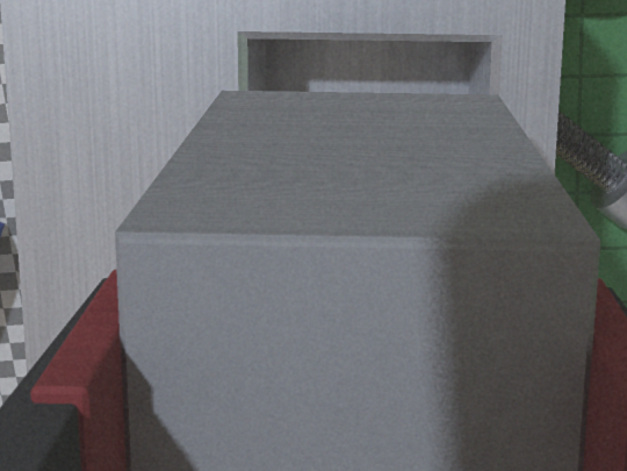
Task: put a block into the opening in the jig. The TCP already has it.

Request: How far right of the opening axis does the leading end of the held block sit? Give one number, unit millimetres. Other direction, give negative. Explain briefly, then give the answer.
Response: Leading end at (357, 221), opening at (367, 160)
Gap along the axis ≈ 36.5 mm
Pushed straight in, it lands at (358, 161)
Its miss has a component of 9.0 px left
Scale that way ≈ 4.23 px/mm
Offset = 9.0 / 4.23 = 2.1 mm
Answer: -2.1
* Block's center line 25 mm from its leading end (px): (356, 280)
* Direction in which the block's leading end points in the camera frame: [0.02, -0.19, 0.98]
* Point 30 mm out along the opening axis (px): (368, 207)
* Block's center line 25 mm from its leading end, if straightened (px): (356, 280)
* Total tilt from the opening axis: 0°
